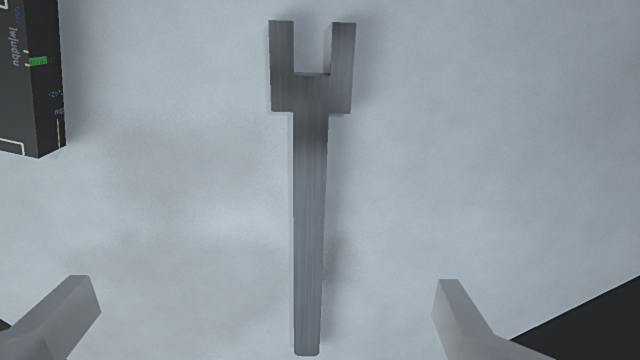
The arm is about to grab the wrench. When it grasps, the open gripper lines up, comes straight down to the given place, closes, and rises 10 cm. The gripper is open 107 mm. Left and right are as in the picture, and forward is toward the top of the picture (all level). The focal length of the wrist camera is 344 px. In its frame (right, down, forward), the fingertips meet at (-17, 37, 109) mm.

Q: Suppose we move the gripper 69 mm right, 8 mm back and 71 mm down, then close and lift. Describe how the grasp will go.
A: A finger hits the wrench on the way in.

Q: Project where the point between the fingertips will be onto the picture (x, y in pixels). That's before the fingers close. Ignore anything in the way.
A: (420, 207)

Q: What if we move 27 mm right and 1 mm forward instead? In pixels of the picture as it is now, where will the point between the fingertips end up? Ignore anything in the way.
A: (350, 295)

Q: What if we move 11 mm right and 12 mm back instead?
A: (301, 323)

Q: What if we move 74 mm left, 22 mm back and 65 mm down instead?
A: (143, 237)

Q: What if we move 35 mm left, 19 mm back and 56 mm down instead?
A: (212, 242)

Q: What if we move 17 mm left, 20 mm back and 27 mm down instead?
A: (236, 286)

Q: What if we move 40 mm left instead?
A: (139, 296)

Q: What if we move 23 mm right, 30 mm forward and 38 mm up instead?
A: (353, 320)

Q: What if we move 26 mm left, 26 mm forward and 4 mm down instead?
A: (175, 219)
